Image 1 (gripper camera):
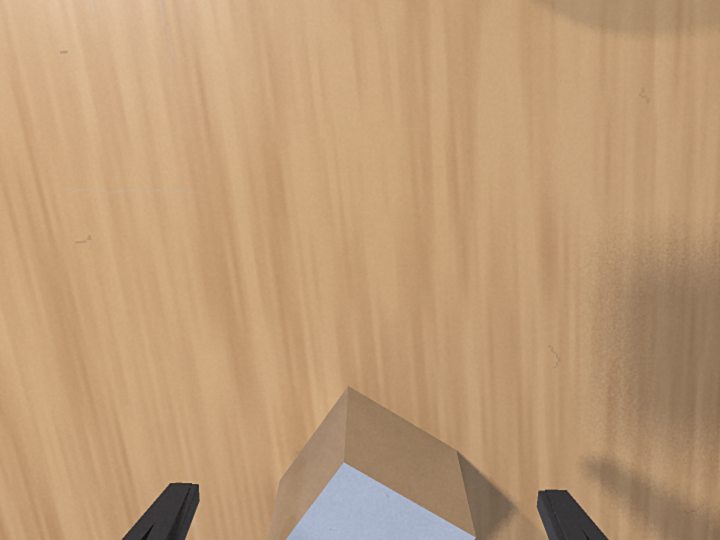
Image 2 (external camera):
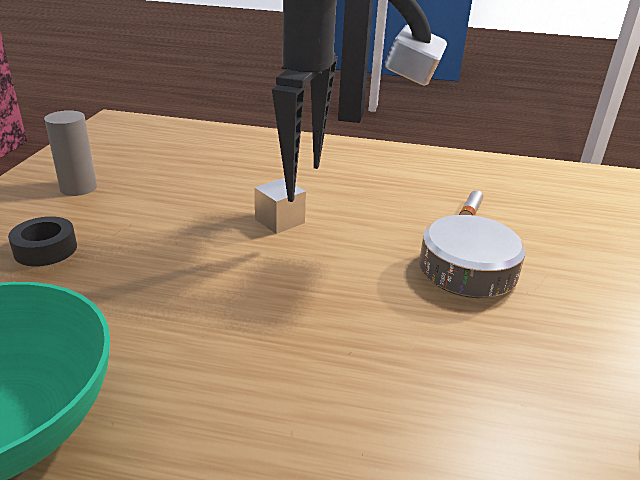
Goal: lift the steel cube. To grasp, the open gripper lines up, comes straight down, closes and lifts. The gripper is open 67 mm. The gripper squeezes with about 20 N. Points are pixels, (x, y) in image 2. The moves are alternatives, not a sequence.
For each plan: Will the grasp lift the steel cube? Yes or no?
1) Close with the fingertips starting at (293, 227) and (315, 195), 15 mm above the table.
No
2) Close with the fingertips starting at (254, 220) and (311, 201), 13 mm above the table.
Yes
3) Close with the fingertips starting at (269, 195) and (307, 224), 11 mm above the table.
Yes
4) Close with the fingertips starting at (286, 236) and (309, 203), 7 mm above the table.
No
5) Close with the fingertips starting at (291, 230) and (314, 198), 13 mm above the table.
No
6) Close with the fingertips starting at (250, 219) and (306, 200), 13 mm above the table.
Yes
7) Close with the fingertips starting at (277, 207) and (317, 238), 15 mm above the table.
No
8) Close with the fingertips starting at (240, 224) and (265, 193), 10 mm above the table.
No
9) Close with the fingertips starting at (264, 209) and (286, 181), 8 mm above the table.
No
